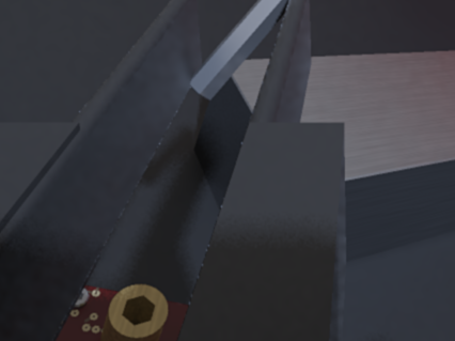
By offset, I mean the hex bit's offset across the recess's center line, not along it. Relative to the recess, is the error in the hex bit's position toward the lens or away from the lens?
Away from the lens
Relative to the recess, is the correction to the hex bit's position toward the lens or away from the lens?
Toward the lens
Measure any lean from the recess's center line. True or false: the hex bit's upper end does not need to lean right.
true
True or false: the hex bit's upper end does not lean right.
false
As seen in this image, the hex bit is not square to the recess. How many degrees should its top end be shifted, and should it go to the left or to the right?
24 degrees, to the left
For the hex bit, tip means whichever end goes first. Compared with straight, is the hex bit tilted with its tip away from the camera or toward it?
It's tilted with its tip toward the camera.
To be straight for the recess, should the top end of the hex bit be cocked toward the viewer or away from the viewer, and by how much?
Toward the viewer, 25°
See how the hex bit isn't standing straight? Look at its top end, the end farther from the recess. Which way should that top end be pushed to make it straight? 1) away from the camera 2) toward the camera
2
